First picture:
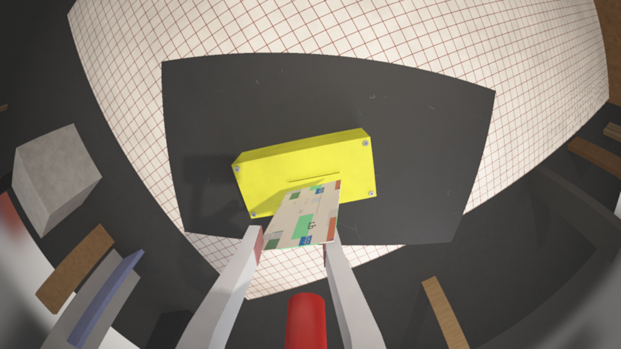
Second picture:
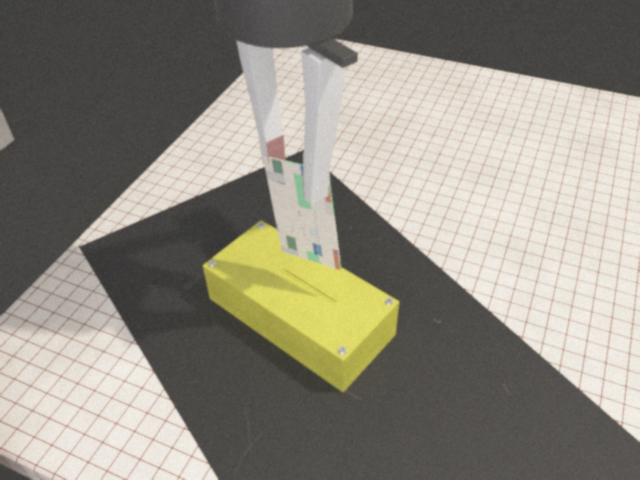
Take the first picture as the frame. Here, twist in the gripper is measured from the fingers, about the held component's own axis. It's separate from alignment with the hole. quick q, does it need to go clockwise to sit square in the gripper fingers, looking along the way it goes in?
yes
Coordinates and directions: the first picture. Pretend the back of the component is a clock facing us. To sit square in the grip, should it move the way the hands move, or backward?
It should move the way the hands move, 19.0°.
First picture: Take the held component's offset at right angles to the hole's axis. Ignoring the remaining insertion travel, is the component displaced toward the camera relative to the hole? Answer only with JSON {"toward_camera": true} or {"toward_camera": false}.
{"toward_camera": true}
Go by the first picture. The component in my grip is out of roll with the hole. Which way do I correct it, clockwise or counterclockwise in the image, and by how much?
Clockwise, by 7.2°.
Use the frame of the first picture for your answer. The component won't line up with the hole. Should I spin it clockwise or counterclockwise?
Spin it 7.2° clockwise.
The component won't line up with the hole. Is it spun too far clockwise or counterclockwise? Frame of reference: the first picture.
It's spun 7.2° too far counterclockwise.
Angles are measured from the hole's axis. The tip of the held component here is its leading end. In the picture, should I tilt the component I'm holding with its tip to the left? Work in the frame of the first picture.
Yes
